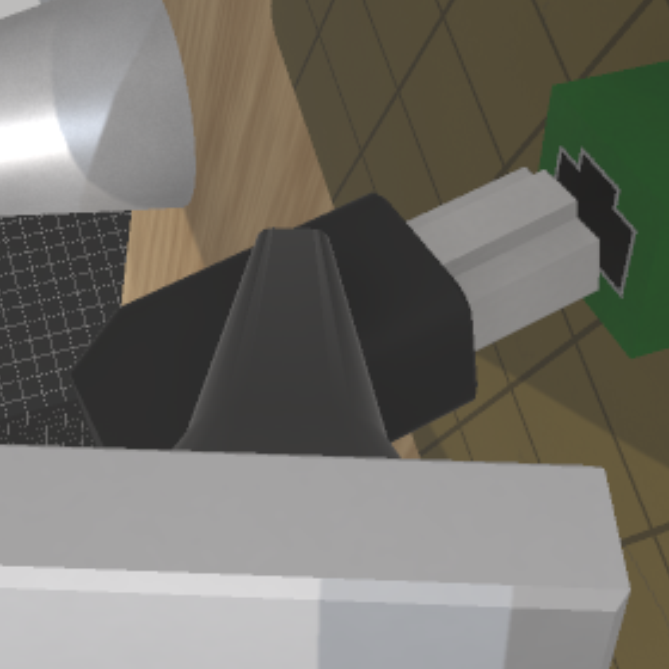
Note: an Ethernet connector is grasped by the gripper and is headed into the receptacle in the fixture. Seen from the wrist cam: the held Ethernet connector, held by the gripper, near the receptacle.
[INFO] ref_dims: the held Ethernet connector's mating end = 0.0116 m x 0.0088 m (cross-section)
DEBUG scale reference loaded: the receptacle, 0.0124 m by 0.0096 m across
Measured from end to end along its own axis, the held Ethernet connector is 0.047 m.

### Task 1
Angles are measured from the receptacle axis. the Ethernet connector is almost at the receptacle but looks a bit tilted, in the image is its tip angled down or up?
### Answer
its tip is angled up.
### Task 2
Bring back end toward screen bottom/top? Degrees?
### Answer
Toward screen top, 11°
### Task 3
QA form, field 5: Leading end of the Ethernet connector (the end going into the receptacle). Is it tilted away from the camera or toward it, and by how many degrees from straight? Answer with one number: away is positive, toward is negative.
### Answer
-3°
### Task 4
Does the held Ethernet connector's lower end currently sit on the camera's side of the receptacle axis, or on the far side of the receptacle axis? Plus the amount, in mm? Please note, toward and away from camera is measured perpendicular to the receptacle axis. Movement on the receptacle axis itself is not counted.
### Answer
0 mm
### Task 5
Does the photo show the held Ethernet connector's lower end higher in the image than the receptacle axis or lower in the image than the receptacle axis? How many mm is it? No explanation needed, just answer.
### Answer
0 mm
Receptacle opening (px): (590, 219)
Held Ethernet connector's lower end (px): (562, 225)
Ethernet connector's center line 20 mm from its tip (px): (379, 314)
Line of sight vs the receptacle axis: 61°
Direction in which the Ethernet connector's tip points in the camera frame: [0.89, -0.37, 0.27]
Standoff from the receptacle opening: 3 mm
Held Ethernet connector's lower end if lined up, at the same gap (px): (563, 226)
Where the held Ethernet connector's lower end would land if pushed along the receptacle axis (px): (589, 219)
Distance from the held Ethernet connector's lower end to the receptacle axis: 0 mm
